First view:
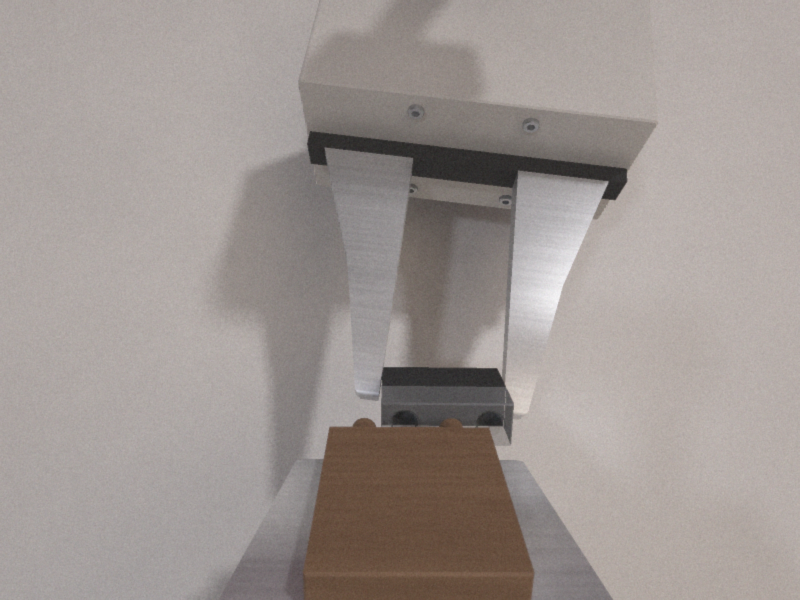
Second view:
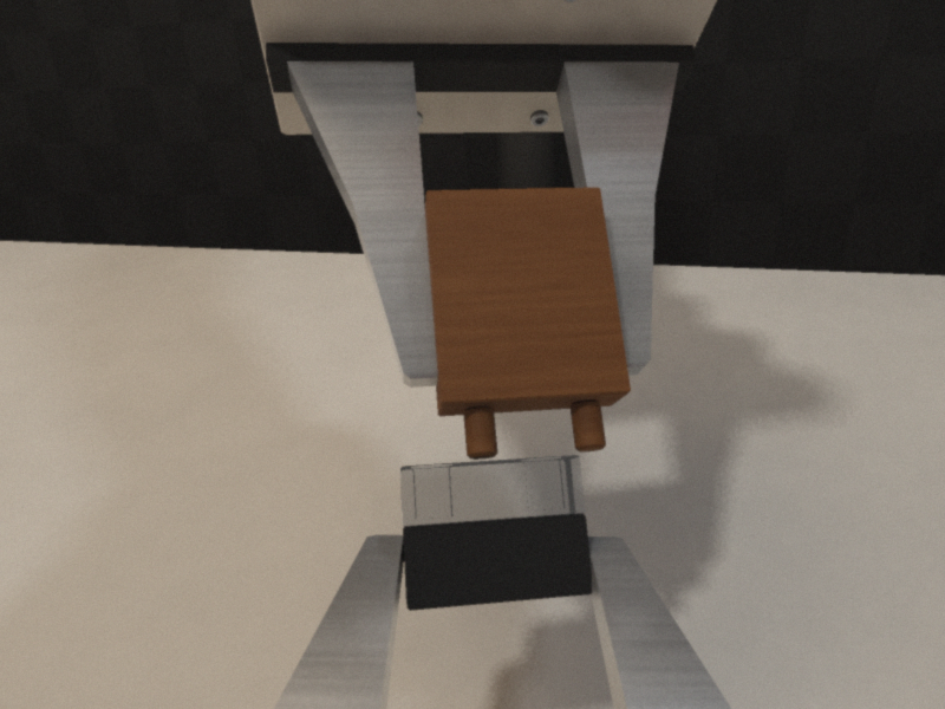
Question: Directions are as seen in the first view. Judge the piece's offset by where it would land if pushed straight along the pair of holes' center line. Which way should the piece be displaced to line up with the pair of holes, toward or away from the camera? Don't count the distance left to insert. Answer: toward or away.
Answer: away
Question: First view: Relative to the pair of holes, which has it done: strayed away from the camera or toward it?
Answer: toward
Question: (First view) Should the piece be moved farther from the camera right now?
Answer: Yes
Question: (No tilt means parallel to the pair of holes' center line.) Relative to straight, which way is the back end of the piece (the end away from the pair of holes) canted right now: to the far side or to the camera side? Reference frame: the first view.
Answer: Far side
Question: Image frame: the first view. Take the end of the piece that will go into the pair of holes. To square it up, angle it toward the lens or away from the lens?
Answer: Away from the lens
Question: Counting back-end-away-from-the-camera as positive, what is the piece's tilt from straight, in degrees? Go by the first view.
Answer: 3 degrees
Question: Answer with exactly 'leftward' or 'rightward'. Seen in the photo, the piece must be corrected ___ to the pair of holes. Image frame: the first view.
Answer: rightward
